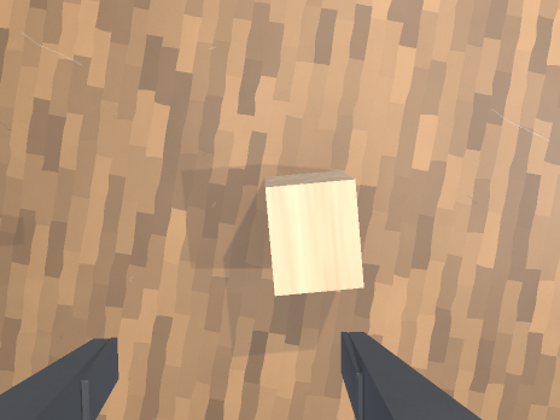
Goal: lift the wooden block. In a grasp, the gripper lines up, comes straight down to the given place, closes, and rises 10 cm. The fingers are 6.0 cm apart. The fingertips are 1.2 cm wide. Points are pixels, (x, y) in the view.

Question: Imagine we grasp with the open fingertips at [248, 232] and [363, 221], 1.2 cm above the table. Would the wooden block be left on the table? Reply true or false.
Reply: false
